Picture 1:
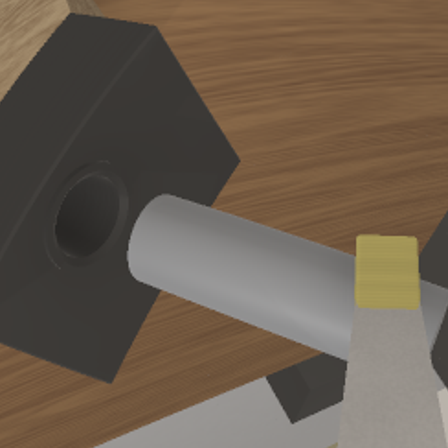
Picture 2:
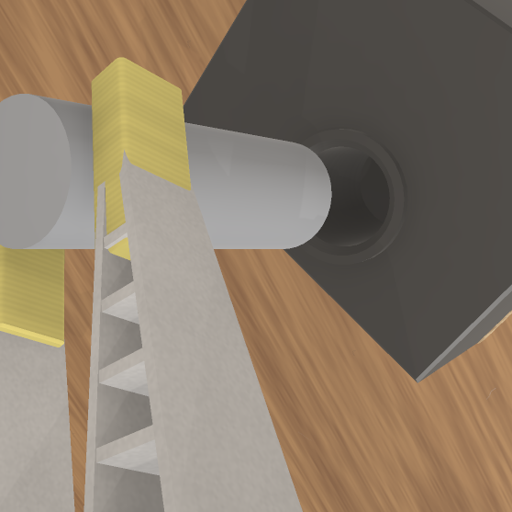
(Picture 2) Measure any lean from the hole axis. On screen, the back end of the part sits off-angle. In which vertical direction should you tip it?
Down
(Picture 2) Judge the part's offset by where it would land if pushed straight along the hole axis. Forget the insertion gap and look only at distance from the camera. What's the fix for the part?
Move it toward the camera.
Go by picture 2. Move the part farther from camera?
No
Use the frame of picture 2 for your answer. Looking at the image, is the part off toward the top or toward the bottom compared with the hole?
It's off toward the top of the image.
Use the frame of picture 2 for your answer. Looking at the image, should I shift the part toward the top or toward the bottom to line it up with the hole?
Shift it toward the bottom of the image.
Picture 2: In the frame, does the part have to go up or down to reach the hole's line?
It has to go down in the frame.
